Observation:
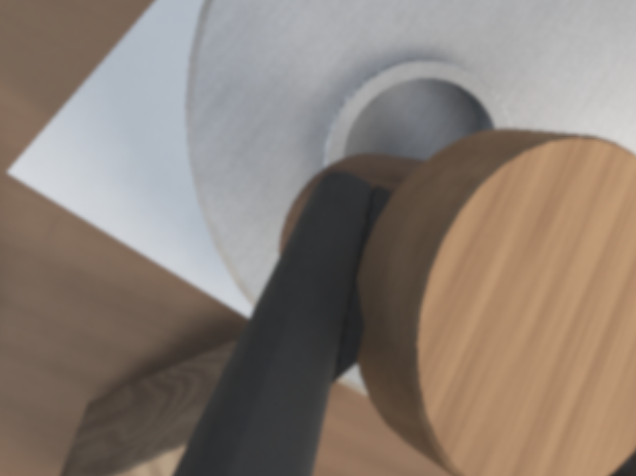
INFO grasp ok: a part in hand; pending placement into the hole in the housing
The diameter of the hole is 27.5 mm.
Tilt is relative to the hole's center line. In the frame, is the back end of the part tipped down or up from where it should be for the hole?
up
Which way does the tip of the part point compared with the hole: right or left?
Left
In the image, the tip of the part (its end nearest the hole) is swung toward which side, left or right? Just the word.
left
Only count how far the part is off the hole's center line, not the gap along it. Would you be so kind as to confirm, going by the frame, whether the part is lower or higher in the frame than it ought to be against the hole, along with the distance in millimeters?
Lower, 9.7 mm
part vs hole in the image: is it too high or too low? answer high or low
low
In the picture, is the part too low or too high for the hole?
It's too low in the picture.
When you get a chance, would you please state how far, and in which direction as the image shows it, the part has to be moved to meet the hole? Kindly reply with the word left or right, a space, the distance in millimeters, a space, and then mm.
right 12.0 mm
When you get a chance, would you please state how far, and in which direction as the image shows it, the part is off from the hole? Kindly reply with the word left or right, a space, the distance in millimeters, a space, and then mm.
left 12.0 mm
